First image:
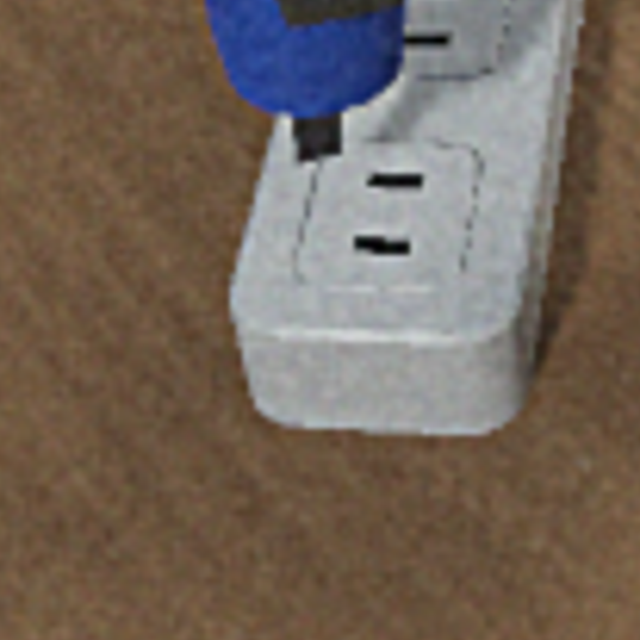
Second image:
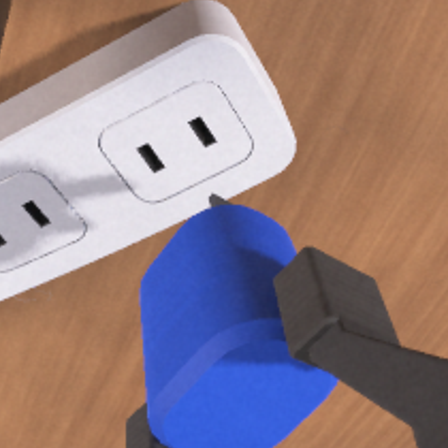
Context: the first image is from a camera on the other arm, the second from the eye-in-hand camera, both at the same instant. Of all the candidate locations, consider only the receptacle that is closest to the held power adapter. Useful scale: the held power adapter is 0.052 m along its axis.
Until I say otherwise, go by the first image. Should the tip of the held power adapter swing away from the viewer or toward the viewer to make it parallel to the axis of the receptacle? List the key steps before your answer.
If it were straight, the held power adapter would be seen about 48° from end-on
It's seen about 41° from end-on
Its rear end leans 48 - 41 = 7° toward the viewer, so its tip points away from the viewer
=> Toward
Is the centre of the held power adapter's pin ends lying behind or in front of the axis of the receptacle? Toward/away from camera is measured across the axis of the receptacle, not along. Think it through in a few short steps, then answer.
The first image: tip at [305, 122], receptacle at [389, 212]
The second image: tip at [204, 224], receptacle at [176, 145]
Let g be the gap along the axis, d the offset away from the first image's camera, and s the offset to the right in the first image
s ≈ -9.4 mm
In the first image it looks 13.6 mm out along the axis: 0.71 g + 0.7 d + 0.02 s = 13.6
In the second image it looks 3.6 mm across the axis (right is positive): -0.78 d - 0.62 s = 3.6
Solving: g = 16.6 mm, d = 2.9 mm
=> Behind
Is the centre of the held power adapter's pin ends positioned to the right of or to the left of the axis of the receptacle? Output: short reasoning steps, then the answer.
Tip at [305, 122], receptacle at [389, 212]
Gap along the axis ≈ 16.3 mm
Pushed straight in, it lands at [319, 208]
Its miss has a component of 67.9 px to the left
Scale that way ≈ 7.19 px/mm
Offset = 67.9 / 7.19 = 9.4 mm
=> Left
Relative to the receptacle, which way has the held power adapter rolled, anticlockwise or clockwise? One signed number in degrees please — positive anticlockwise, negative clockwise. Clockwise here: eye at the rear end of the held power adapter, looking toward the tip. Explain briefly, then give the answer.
Across its tip, its midline runs from [282, 127] to [327, 117]
Matched to the receptacle, that would run from [282, 119] to [328, 125]
So it's rolled about 26° anticlockwise
=> 26
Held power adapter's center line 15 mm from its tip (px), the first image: [304, 46]
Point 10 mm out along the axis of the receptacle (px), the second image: [180, 172]
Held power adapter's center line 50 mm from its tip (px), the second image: [245, 398]
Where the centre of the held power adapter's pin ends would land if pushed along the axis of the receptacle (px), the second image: [197, 177]
